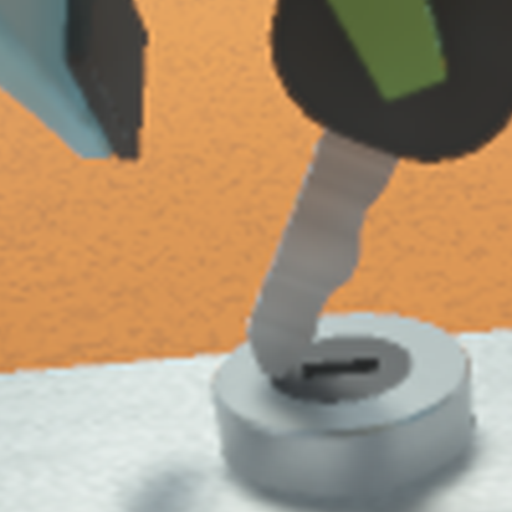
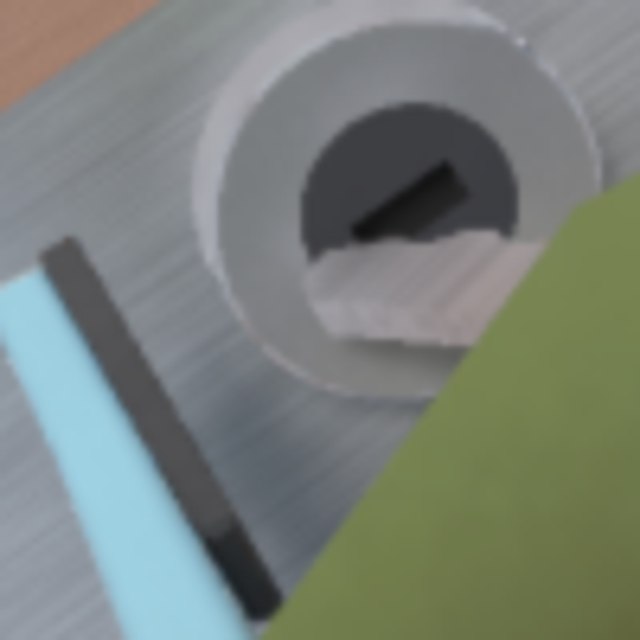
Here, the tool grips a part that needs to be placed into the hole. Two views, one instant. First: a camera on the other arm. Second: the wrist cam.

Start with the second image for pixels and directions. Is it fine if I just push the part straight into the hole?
Not yet. Swing the part's rear end 23° left and 12° down in the image, pivoting on its tip. Move the part 5 mm right and 3 mm up in the image. Then push it straight in.
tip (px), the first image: (271, 369)
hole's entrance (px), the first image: (341, 368)
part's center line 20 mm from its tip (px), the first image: (355, 160)
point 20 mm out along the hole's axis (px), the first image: (315, 141)
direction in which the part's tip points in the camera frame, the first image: [-0.41, 0.77, 0.49]
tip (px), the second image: (326, 278)
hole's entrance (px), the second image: (410, 211)
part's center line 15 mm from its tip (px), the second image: (488, 287)
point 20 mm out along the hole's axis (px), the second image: (495, 320)
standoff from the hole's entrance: 1 mm
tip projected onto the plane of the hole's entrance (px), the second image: (324, 275)
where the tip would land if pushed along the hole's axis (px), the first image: (272, 375)
